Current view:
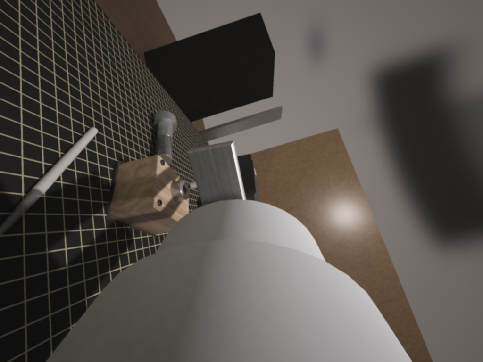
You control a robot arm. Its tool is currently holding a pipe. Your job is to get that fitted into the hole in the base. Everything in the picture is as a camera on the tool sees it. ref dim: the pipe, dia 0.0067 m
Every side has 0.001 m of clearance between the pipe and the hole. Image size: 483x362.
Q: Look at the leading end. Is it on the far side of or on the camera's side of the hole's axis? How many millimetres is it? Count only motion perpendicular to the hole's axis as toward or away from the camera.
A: Hard to tell from this view: probably between 7 mm to the camera's side and 4 mm to the far side. A closer look or another angle would help.
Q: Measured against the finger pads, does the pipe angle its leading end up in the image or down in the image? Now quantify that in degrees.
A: 2° down
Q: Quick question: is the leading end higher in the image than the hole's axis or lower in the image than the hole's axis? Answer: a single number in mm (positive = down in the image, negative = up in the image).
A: -2
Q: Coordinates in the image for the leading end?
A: (191, 185)
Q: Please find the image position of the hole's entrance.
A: (185, 189)
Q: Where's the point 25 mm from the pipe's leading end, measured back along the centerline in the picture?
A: (216, 180)
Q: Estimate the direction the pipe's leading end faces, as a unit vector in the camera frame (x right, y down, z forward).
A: [-0.97, 0.21, 0.10]
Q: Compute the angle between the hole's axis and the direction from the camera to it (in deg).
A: 68
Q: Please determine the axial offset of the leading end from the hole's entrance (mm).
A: 7
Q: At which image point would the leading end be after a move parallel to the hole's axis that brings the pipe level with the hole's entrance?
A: (184, 187)
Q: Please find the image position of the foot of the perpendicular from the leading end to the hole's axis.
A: (191, 188)
